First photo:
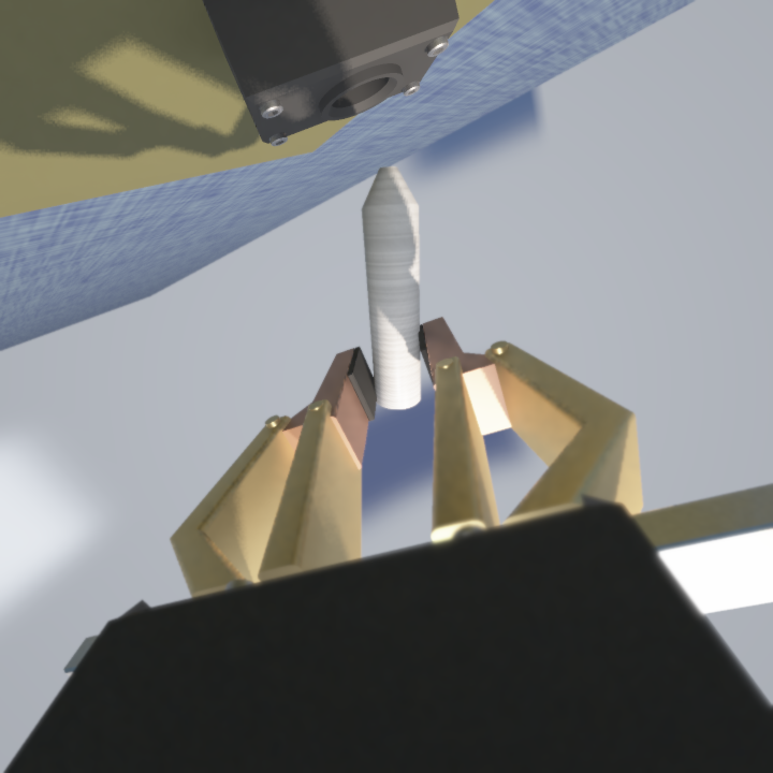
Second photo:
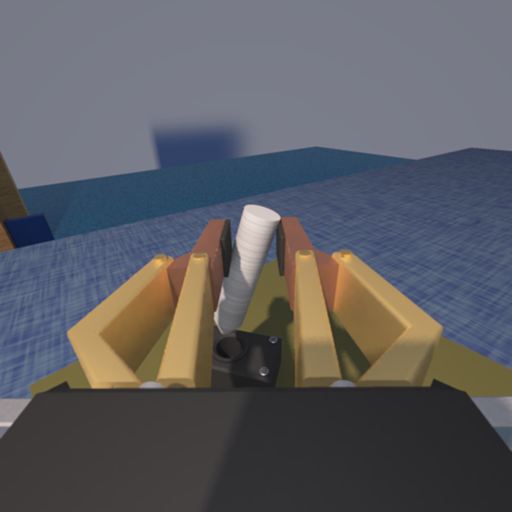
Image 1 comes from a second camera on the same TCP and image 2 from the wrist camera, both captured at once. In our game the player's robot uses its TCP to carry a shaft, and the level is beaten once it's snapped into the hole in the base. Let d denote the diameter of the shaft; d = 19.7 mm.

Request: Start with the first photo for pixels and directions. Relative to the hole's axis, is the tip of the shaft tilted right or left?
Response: right

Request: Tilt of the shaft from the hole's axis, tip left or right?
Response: right
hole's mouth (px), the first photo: (362, 98)
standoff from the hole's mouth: 22 mm
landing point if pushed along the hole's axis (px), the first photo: (362, 89)

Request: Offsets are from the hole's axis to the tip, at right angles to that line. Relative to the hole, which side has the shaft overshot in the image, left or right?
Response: Right

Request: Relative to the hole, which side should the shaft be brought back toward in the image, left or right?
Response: Left
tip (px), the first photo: (388, 167)
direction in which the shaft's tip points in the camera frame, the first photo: [-0.05, -0.90, -0.44]

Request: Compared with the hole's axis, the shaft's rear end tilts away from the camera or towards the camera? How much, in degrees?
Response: 1° away
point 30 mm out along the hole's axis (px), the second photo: (226, 313)
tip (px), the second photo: (224, 331)
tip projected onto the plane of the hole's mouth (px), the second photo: (226, 353)
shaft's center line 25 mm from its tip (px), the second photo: (233, 302)
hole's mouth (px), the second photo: (229, 345)
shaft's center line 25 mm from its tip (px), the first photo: (391, 248)
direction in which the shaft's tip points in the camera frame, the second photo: [-0.27, 0.85, 0.46]

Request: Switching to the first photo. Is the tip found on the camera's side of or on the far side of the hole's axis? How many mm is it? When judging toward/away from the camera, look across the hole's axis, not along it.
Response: 8 mm to the camera's side

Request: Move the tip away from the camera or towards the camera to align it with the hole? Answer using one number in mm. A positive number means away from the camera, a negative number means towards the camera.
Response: 8
